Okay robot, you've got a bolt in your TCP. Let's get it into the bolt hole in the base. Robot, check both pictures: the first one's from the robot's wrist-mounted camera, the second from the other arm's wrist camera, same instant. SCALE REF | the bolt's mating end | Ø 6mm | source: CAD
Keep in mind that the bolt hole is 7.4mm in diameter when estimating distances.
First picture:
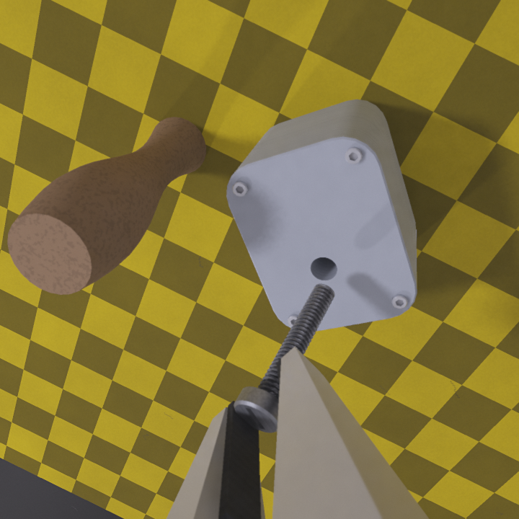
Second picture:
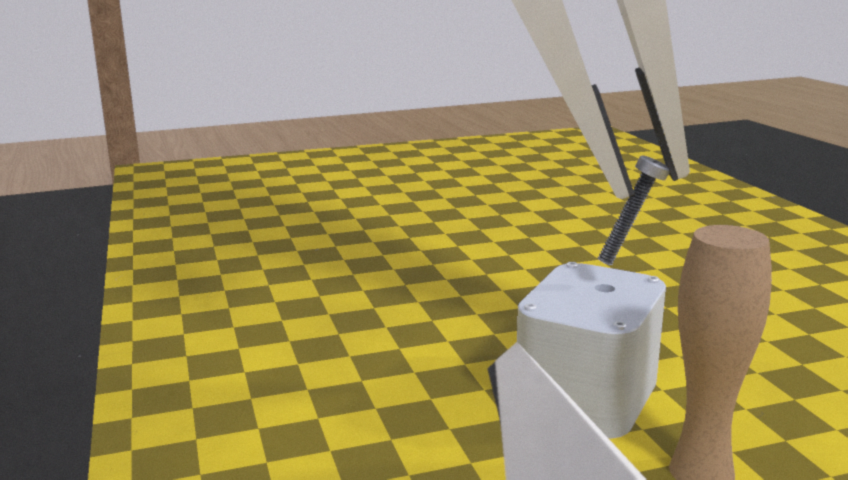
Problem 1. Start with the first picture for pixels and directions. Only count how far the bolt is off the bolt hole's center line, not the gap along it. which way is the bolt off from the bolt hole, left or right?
right

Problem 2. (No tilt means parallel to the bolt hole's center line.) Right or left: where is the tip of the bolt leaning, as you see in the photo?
right

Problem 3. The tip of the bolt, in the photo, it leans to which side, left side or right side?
right

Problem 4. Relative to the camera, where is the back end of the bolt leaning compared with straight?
Away from the camera

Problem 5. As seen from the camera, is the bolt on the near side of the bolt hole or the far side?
far

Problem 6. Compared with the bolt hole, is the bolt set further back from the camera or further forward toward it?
Further back
